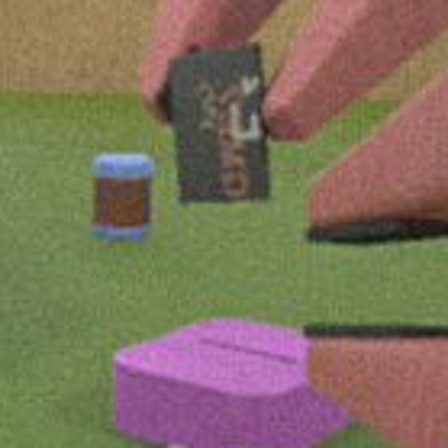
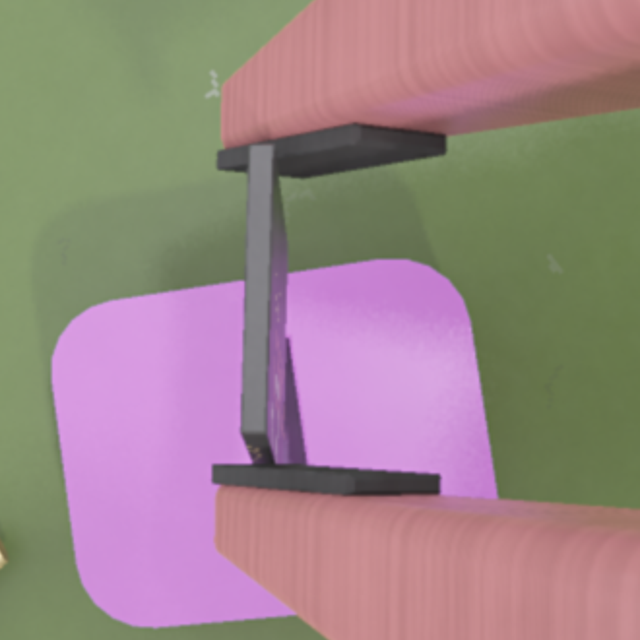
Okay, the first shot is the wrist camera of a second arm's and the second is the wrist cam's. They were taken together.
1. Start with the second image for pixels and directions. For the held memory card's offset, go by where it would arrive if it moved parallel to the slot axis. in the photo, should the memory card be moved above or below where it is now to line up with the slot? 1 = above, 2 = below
2
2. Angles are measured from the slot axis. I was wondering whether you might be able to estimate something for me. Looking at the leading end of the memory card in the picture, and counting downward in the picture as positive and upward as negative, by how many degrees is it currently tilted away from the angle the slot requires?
+9°
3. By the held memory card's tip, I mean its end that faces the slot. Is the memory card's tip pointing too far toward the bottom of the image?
Yes
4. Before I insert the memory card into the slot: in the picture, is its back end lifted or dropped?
Lifted
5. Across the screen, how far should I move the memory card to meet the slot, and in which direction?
1 mm to the right
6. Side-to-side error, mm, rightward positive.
-1 mm
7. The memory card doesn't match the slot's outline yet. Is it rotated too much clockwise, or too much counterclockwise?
It's rotated too much clockwise.
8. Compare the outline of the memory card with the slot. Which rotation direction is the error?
Clockwise
